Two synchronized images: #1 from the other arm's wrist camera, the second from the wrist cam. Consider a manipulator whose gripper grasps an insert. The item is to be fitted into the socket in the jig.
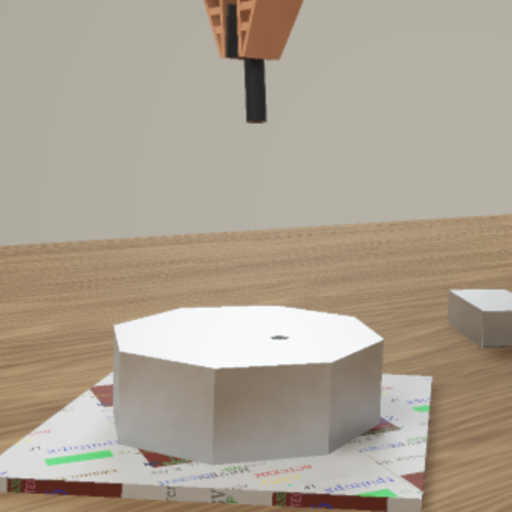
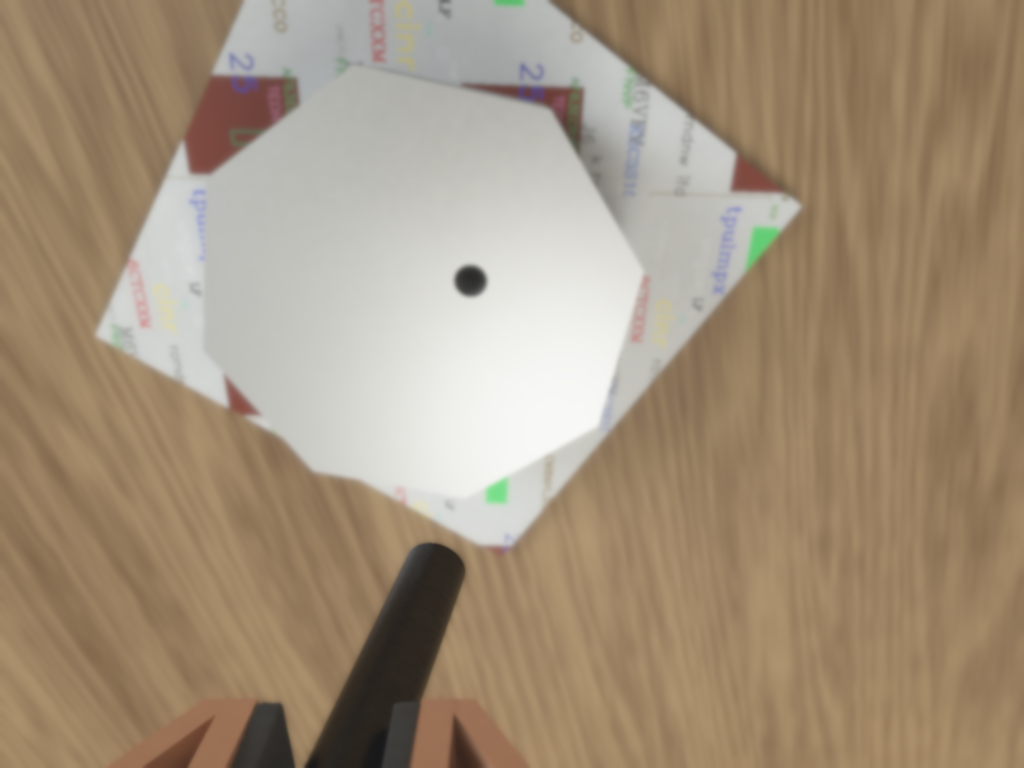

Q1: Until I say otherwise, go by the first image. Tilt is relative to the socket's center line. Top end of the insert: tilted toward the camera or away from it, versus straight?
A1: Away

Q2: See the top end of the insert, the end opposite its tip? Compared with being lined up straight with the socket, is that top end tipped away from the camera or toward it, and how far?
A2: Away from the camera, 9 degrees.

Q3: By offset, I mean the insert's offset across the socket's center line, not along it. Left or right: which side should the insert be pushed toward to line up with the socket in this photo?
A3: right

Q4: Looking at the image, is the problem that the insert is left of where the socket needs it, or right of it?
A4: It's left of it.

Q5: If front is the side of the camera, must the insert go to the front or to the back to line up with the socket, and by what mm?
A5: To the back, 4.5 mm.

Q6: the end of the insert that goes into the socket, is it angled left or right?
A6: right

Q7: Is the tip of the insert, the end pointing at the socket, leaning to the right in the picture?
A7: Yes

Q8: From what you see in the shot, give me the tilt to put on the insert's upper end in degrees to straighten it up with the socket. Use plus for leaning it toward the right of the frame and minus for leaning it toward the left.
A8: 4°
